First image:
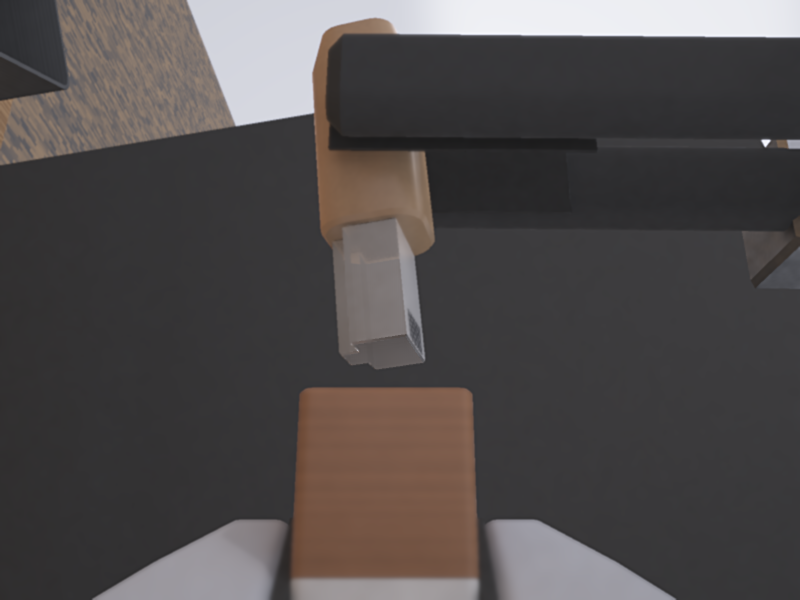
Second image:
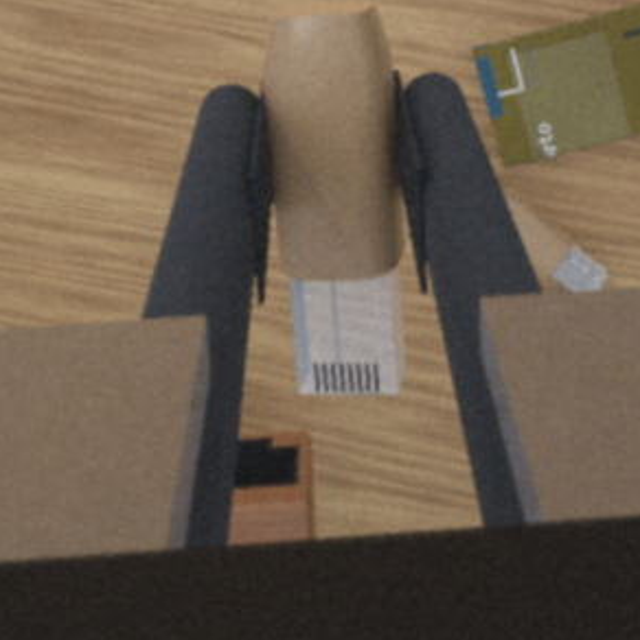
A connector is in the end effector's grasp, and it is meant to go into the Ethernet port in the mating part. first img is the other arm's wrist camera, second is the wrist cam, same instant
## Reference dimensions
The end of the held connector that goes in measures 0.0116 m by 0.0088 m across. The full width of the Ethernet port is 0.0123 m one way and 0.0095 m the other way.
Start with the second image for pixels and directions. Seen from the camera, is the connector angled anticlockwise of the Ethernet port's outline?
No
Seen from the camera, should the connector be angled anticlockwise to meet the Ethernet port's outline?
Yes
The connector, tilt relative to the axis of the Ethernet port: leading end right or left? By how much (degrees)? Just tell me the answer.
1 degree right
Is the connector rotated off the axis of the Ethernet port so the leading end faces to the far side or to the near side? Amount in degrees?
5 degrees to the near side
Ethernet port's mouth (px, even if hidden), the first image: (387, 409)
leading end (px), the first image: (389, 354)
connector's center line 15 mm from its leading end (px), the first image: (379, 240)
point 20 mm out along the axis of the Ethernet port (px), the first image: (388, 228)
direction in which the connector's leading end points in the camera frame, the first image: [0.09, 0.93, -0.36]
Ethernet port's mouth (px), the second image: (243, 468)
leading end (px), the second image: (353, 383)
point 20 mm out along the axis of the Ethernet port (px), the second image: (231, 314)
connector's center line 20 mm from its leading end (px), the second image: (340, 220)
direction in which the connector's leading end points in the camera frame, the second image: [0.07, 0.99, 0.14]
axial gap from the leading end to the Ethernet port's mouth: 10.2 mm
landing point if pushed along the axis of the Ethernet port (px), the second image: (357, 460)
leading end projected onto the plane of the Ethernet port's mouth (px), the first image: (389, 439)
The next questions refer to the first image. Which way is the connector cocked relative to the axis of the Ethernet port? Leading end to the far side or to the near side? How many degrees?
1 degree to the far side
